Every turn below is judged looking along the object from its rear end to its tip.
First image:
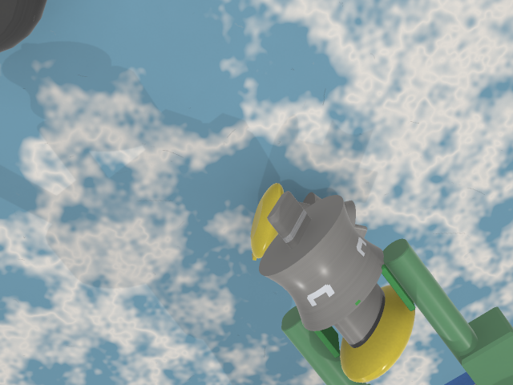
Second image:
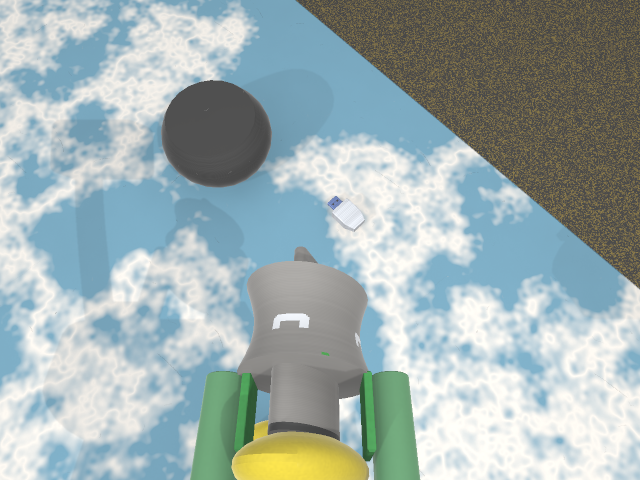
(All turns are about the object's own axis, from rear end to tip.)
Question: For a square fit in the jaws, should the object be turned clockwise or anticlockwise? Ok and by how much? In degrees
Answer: Clockwise, 21°
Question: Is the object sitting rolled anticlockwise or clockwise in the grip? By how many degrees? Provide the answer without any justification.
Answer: Anticlockwise, 21°
